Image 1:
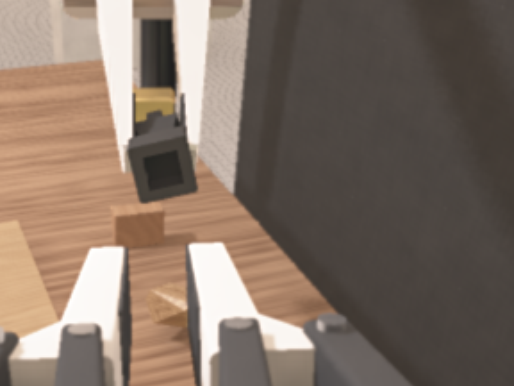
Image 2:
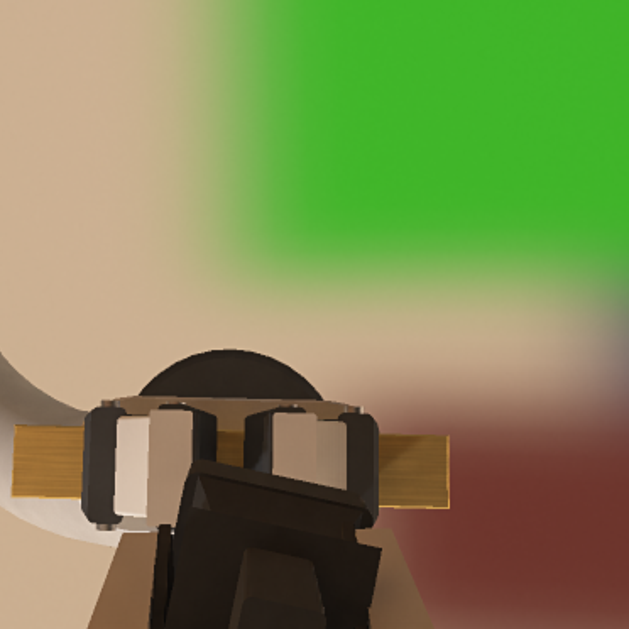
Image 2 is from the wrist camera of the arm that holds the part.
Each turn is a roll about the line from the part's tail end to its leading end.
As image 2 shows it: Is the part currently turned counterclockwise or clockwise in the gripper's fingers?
clockwise
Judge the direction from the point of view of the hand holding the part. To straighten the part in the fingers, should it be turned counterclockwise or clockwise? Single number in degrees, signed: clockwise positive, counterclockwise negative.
-13
